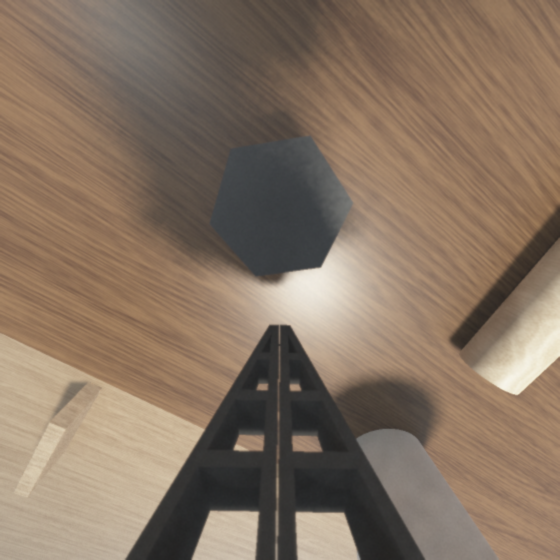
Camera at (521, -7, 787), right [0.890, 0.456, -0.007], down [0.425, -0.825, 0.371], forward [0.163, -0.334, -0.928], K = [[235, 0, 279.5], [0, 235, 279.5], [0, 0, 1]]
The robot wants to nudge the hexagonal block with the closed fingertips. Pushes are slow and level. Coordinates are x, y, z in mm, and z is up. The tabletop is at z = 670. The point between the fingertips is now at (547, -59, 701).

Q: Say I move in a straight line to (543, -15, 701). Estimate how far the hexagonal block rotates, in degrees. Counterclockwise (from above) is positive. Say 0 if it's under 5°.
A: 23

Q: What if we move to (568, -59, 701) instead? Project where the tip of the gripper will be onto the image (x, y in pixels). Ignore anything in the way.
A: (321, 349)

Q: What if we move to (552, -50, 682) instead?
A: (296, 299)

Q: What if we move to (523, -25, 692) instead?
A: (263, 231)
